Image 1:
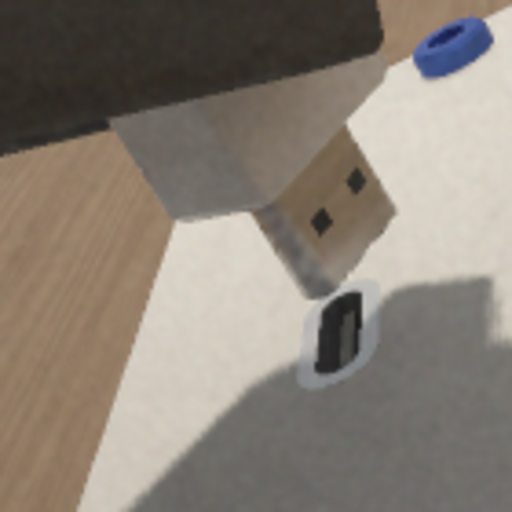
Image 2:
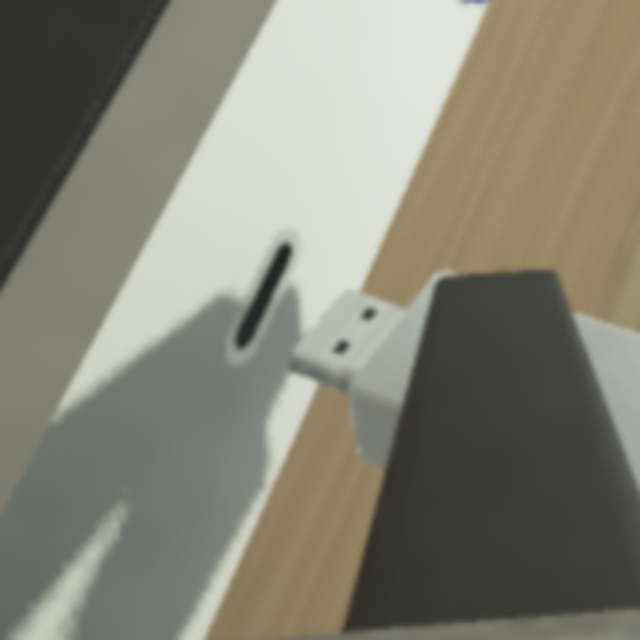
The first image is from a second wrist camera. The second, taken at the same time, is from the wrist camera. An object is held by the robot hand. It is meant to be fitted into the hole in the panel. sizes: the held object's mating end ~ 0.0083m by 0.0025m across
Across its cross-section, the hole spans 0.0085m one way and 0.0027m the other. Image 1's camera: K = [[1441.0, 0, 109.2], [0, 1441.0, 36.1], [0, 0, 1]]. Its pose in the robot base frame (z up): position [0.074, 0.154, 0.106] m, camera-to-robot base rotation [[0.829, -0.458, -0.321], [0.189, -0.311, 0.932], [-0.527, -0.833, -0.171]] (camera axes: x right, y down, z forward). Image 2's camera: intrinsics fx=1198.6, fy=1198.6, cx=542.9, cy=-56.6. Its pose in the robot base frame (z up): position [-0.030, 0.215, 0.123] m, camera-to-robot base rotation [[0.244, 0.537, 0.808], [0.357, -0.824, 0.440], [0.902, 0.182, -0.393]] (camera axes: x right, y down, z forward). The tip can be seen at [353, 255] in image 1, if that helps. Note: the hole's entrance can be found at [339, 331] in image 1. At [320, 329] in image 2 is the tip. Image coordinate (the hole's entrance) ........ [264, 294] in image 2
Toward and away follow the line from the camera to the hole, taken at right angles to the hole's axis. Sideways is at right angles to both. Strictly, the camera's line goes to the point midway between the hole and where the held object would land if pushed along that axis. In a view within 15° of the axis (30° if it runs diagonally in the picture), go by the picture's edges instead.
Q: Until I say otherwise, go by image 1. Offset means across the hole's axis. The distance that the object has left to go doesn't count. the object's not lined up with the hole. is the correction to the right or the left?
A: to the left
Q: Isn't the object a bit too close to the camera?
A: Yes
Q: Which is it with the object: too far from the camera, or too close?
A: Too close to the camera, 1 mm.
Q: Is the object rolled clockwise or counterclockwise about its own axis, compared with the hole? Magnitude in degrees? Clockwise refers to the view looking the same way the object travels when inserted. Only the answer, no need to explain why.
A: 32 degrees clockwise
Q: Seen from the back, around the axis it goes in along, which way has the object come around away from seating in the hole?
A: Clockwise
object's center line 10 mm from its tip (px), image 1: [257, 100]
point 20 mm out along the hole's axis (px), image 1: [149, 27]
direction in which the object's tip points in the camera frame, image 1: [0.53, 0.83, 0.17]
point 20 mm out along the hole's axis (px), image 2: [499, 380]
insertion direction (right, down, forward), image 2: [-0.90, -0.18, 0.39]
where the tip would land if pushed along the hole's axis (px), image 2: [277, 313]
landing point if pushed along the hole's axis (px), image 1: [389, 314]
